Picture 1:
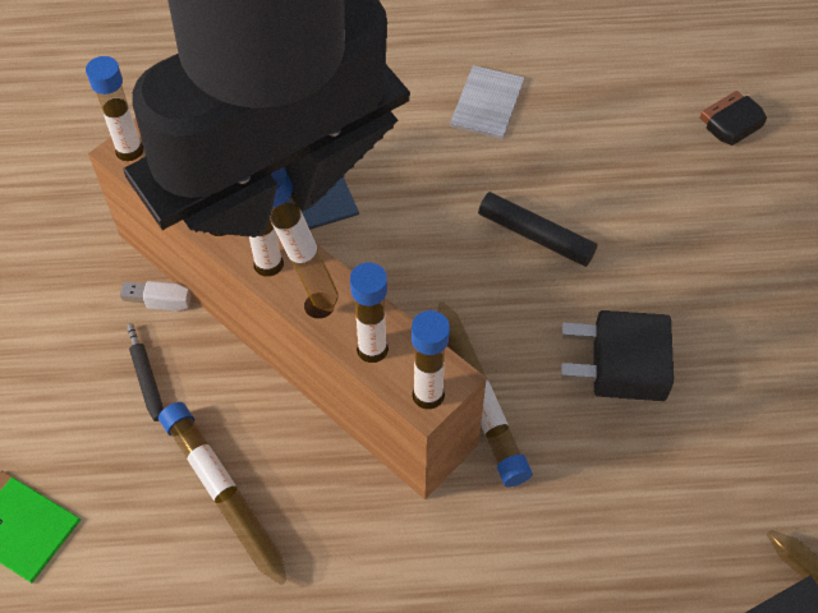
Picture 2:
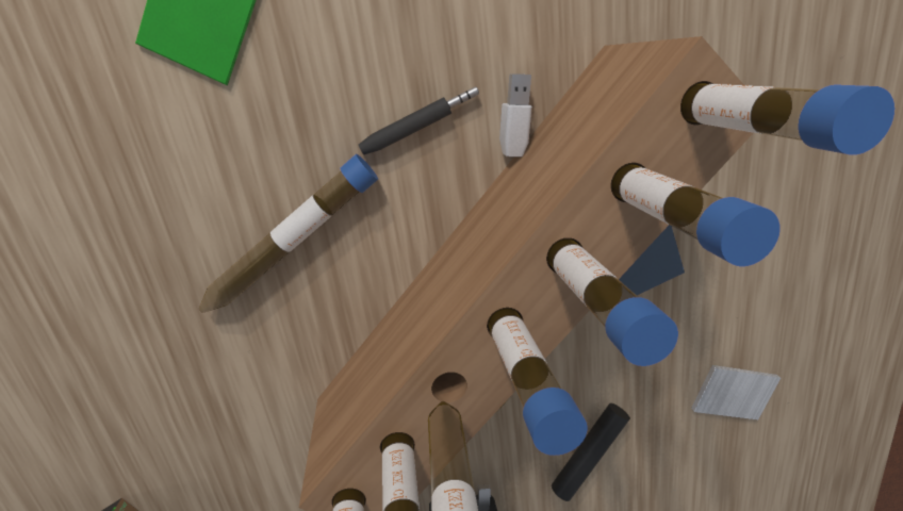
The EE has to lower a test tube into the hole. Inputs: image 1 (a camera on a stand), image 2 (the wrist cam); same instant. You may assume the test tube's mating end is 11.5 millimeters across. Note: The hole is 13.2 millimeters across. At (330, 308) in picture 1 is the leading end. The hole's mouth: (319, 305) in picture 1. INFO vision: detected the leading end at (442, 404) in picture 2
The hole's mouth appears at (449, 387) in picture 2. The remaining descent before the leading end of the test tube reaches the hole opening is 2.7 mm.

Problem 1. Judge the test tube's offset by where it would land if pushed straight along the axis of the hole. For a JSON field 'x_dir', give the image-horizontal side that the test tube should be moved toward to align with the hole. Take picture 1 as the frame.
left
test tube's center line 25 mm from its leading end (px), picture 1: (316, 279)
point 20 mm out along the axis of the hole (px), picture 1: (316, 280)
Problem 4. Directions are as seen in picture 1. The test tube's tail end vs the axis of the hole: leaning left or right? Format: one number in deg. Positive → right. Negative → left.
-10
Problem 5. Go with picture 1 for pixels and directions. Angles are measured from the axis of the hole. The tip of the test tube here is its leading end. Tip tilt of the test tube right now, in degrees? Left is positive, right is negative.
-10°
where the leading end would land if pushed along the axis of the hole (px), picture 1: (330, 311)
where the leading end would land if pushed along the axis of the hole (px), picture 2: (441, 399)
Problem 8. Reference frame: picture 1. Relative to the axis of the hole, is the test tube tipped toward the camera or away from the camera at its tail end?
toward
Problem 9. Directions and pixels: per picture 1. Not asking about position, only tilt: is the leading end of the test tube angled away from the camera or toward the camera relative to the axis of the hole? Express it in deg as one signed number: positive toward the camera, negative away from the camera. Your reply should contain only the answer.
-2
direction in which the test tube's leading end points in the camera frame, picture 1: [0.16, 0.47, 0.87]
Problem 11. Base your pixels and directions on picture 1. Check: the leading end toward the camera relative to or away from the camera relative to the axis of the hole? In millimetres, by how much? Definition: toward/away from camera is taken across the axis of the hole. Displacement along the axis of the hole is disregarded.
3.8 mm toward
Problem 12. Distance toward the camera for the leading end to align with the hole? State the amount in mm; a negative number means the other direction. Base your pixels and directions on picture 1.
-3.8
